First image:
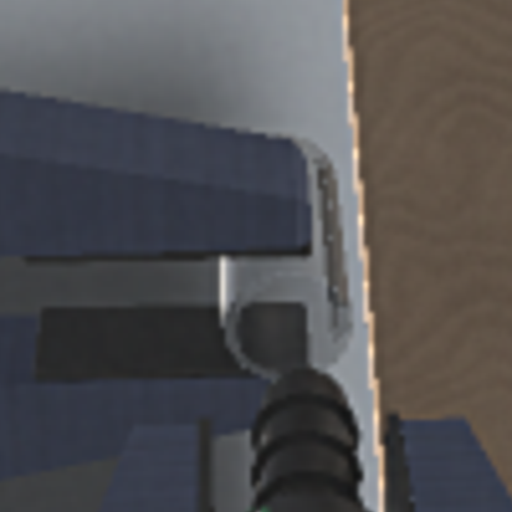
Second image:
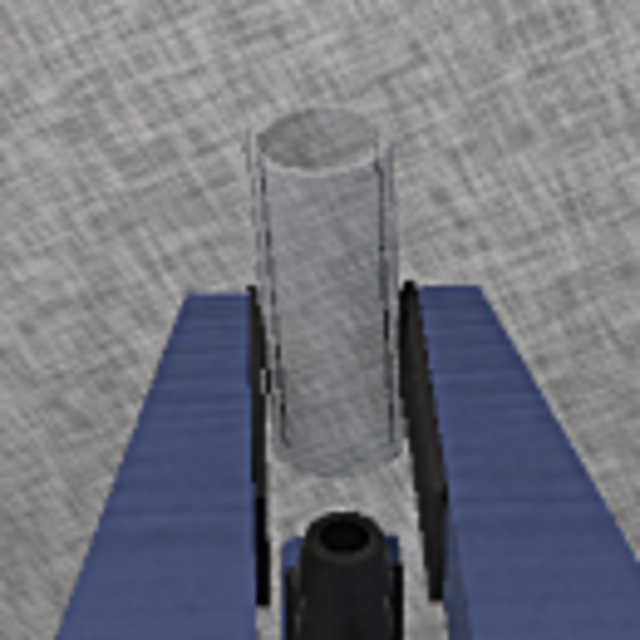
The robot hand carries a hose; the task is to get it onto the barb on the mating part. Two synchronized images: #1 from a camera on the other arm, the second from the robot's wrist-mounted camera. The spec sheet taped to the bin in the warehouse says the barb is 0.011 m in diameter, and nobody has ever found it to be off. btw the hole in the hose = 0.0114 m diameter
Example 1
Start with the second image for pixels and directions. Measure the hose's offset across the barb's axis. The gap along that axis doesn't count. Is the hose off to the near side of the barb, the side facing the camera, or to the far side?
near
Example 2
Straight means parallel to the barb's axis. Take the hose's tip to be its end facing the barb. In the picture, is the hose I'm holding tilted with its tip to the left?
No
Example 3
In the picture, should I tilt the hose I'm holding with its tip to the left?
Yes
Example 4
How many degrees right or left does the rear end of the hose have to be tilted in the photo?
2.9° right.
